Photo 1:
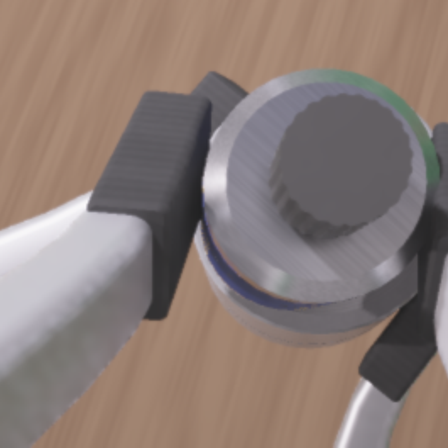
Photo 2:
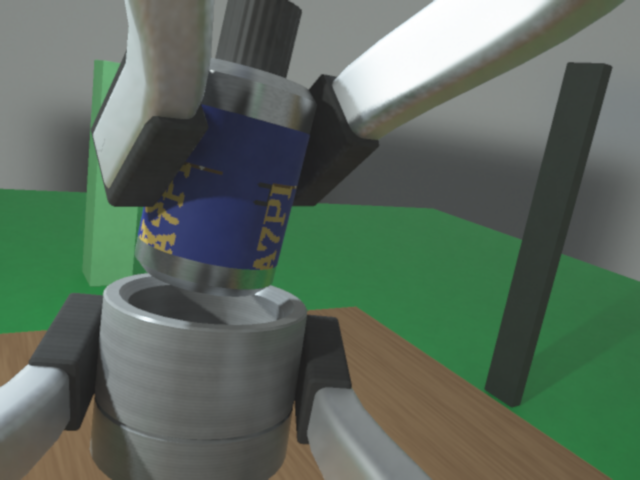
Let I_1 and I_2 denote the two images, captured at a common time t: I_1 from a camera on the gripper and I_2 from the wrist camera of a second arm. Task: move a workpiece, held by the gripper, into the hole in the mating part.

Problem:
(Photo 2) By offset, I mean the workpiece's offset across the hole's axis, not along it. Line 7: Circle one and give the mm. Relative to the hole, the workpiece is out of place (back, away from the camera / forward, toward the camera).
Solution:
Forward, toward the camera, 6.0 mm
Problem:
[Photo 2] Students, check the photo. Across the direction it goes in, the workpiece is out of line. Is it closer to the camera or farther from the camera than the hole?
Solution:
Closer
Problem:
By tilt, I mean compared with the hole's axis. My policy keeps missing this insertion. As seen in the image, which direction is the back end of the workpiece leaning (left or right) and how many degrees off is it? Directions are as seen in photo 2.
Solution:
Right, 6 degrees
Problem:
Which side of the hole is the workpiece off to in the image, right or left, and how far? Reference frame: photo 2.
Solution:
Left, 1.6 mm
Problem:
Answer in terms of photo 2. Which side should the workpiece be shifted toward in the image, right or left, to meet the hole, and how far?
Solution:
Right, 1.6 mm
